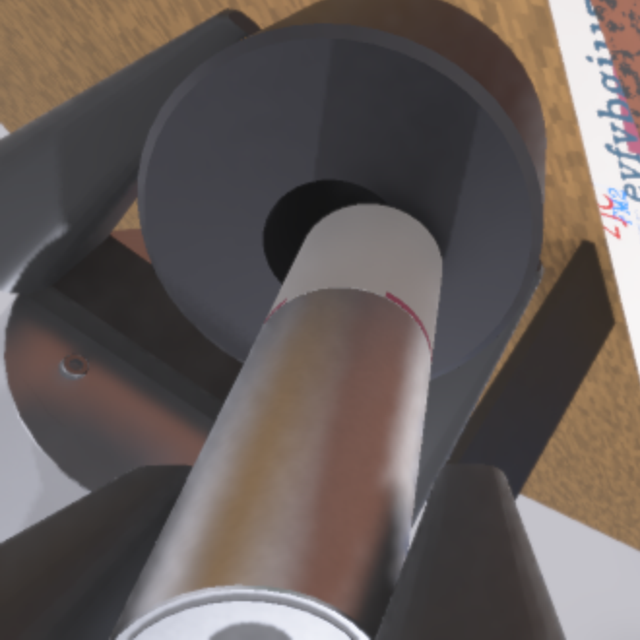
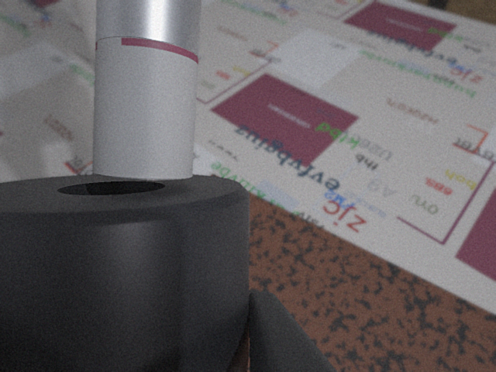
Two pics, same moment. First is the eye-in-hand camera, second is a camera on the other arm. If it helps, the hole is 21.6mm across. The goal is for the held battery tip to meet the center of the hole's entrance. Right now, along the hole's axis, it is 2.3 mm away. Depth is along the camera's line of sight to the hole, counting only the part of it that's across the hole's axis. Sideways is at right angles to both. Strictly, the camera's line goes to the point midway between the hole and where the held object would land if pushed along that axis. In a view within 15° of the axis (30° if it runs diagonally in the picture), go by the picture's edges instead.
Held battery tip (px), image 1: (371, 267)
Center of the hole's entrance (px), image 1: (335, 246)
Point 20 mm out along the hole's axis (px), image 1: (297, 309)
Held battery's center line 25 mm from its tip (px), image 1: (344, 359)
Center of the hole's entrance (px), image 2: (114, 187)
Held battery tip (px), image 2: (144, 175)
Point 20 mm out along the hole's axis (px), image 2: (109, 91)
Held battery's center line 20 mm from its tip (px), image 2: (147, 82)
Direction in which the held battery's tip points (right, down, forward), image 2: [-0.07, 0.99, 0.10]
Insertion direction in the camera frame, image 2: [0.00, 0.99, 0.13]
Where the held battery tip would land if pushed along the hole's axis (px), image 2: (144, 185)
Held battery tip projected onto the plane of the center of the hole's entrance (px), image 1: (375, 260)

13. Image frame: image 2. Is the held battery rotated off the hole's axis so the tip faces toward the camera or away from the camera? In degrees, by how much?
Toward, 0.5 deg

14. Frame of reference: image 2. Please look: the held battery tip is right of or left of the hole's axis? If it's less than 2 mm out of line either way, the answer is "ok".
Right

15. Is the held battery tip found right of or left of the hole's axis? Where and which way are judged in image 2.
Right

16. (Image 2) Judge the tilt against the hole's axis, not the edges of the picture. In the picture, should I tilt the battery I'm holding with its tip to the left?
No

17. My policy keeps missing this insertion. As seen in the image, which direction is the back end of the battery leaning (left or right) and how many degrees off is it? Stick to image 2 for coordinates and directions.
Right, 4.1 degrees

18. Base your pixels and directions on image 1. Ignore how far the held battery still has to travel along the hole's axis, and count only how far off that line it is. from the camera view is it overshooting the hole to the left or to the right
to the right

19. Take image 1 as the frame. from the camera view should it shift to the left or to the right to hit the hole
to the left

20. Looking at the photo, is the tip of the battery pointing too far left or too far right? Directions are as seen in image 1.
It's pointing too far left.
